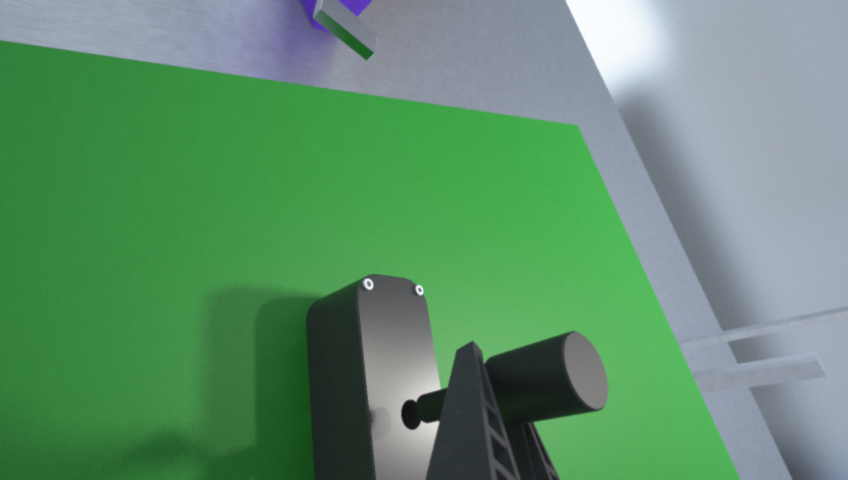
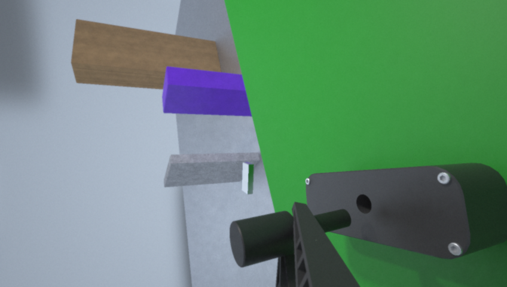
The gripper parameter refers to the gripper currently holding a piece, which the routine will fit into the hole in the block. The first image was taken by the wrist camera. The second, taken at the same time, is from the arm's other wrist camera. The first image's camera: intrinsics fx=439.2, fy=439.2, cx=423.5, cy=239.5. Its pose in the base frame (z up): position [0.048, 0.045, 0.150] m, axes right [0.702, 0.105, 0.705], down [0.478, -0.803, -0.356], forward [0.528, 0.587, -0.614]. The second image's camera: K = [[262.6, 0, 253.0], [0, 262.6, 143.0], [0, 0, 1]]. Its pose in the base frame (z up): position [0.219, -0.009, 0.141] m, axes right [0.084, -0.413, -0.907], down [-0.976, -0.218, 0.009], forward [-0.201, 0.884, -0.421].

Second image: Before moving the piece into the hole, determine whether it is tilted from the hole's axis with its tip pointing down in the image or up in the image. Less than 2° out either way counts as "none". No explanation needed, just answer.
Up

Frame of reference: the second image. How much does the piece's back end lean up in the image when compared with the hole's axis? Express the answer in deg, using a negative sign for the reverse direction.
-3

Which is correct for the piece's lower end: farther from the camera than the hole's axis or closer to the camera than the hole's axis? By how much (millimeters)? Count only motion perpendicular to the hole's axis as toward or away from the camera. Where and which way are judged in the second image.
Farther, 2.3 mm

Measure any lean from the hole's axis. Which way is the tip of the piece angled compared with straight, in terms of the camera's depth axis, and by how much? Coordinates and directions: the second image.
Toward the camera, 3°

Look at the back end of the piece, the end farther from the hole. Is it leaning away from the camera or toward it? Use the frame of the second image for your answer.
Away
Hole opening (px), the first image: (411, 414)
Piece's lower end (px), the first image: (426, 408)
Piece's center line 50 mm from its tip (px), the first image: (547, 378)
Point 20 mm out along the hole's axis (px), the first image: (451, 407)
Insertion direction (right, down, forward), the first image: [-0.70, 0.36, 0.61]
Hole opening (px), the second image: (363, 203)
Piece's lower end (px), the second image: (344, 217)
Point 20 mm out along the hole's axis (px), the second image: (336, 207)
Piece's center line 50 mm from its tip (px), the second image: (260, 238)
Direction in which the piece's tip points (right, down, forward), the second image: [0.92, -0.08, 0.39]
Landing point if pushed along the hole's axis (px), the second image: (363, 214)
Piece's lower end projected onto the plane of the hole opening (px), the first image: (399, 413)
